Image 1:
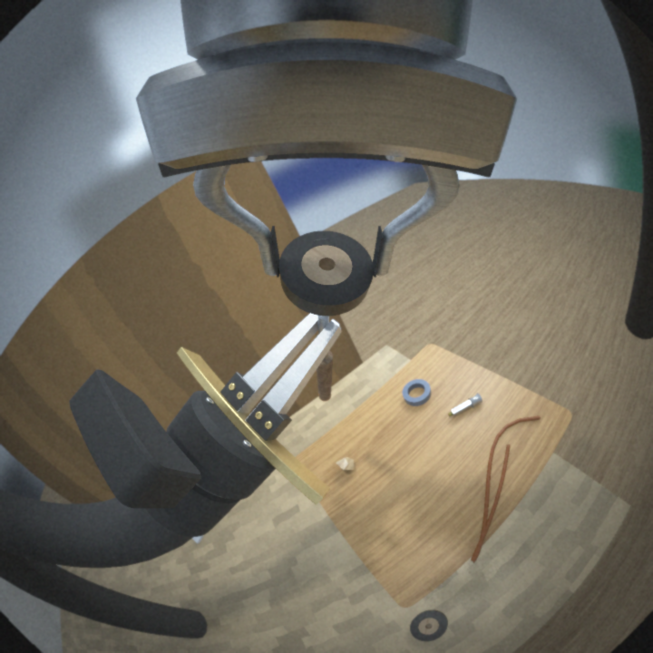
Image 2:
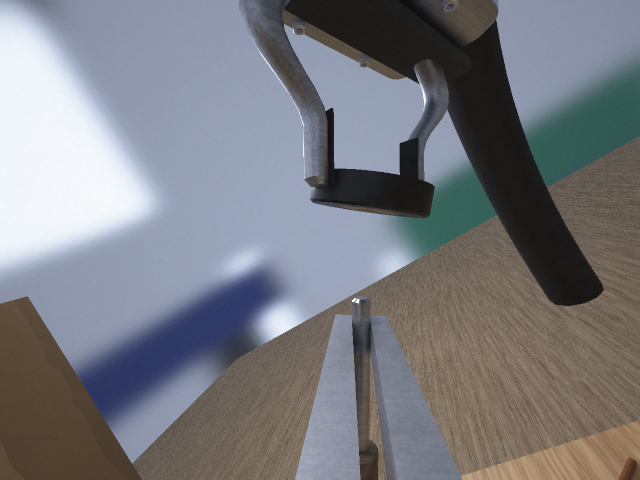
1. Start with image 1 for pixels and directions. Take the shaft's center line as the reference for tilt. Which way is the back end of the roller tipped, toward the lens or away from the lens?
Toward the lens
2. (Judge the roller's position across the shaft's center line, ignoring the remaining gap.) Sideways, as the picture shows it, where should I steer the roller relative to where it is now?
Further left
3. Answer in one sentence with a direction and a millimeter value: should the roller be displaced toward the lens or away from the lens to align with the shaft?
It should be displaced 1.7 mm away from the lens.
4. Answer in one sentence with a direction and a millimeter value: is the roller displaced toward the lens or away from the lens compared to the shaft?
It is displaced 1.7 mm toward the lens.
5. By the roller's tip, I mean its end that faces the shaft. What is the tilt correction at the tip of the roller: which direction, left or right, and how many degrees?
Right, 5°
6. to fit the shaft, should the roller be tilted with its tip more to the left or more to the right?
right
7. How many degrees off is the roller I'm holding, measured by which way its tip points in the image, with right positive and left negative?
-5°
